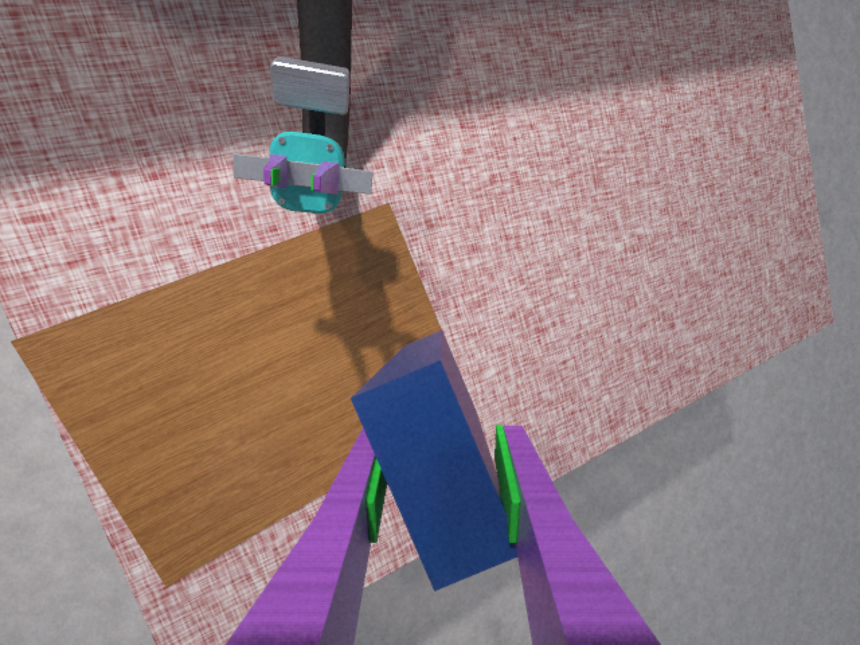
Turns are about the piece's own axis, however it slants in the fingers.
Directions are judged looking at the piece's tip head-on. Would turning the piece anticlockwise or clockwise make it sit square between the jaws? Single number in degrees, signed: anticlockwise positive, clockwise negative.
23
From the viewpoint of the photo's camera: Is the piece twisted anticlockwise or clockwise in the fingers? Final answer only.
anticlockwise
